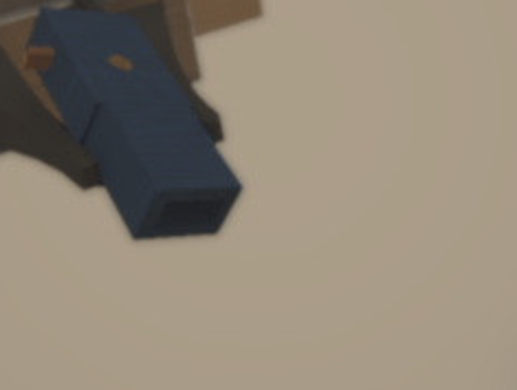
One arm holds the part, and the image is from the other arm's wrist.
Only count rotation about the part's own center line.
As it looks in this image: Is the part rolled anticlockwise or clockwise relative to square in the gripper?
clockwise

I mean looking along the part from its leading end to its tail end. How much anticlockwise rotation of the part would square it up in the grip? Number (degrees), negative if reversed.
25

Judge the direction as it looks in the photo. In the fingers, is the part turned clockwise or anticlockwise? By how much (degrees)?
clockwise, 25°

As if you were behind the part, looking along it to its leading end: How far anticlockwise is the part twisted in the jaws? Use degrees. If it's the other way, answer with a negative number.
25
